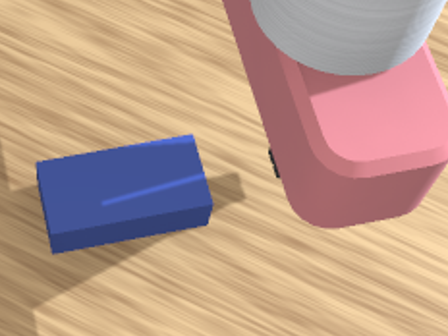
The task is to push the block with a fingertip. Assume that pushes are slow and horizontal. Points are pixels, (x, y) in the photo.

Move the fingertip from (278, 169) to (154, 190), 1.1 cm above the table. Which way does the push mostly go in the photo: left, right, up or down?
left

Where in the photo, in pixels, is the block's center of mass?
(122, 194)

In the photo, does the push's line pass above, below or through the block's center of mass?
Through it

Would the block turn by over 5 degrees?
No.
